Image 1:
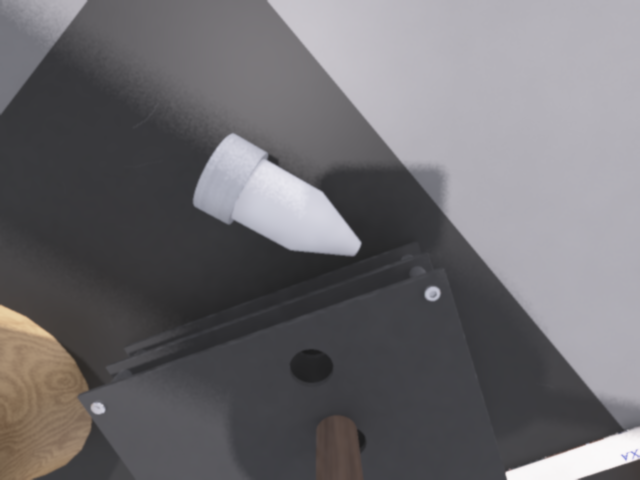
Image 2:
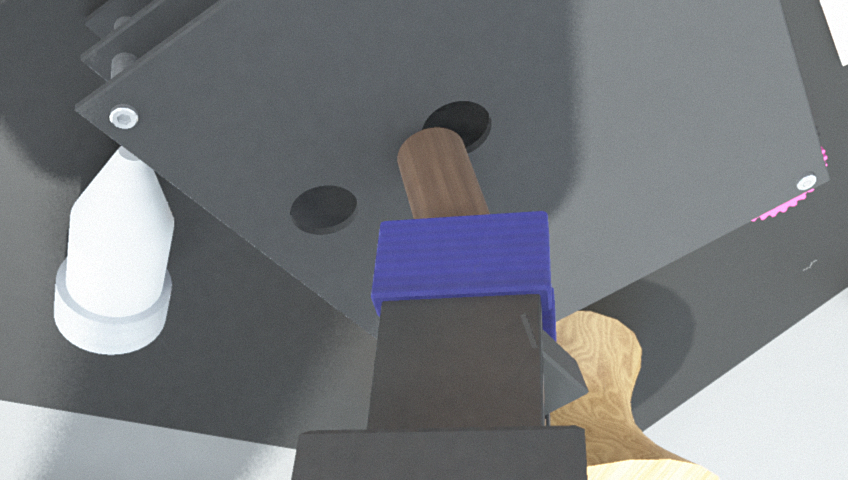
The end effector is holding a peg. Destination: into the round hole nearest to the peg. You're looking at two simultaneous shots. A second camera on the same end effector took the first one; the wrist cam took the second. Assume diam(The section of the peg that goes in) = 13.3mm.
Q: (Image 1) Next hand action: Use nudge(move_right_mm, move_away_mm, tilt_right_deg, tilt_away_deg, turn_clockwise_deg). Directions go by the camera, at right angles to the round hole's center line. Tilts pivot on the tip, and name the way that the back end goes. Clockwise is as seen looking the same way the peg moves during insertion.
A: nudge(2.7, 6.1, 0, 0, 0)
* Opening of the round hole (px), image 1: [345, 442]
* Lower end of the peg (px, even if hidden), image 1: [336, 429]
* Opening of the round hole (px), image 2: [456, 130]
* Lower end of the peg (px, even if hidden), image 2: [429, 151]
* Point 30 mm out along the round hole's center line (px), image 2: [498, 243]
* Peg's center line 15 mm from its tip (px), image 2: [447, 204]
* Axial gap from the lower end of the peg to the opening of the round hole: 0 mm
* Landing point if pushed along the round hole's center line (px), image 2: [429, 150]
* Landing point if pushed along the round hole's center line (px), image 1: [336, 428]

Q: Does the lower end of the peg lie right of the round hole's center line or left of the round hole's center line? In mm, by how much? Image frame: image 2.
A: Left, 6 mm

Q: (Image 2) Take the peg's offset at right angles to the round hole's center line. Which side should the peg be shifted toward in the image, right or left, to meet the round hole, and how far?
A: Right, 6 mm
